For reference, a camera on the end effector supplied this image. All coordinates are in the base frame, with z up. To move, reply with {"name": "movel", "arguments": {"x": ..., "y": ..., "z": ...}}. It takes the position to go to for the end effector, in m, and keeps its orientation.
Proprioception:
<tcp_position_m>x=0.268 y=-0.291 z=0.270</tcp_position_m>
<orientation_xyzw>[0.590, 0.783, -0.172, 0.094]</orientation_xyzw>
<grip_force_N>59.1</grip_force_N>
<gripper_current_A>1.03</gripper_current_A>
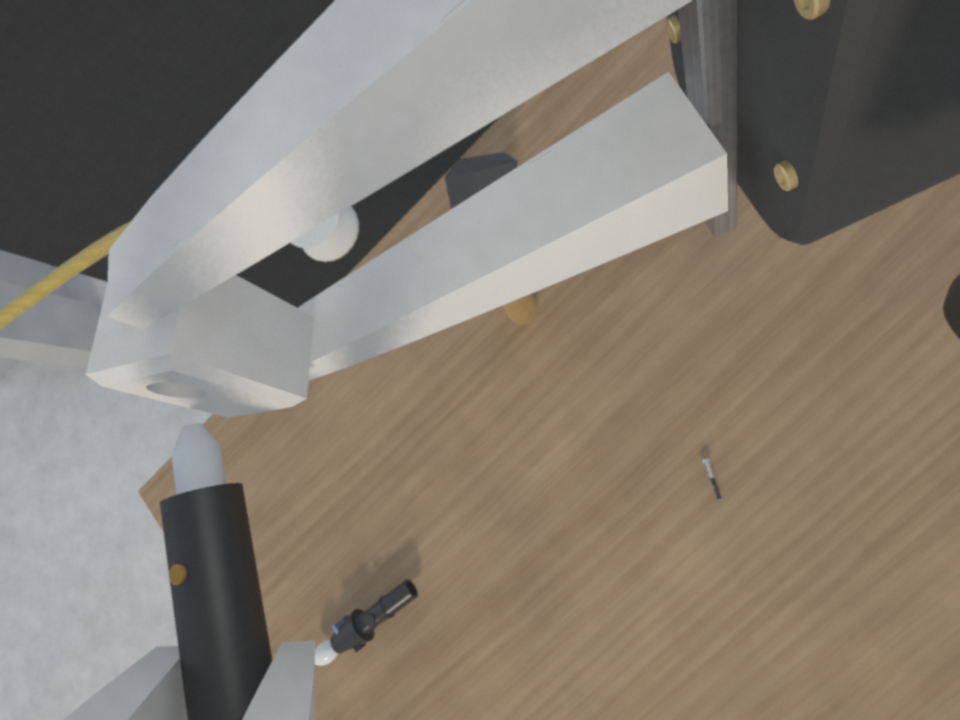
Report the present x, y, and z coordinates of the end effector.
x=0.268 y=-0.291 z=0.270
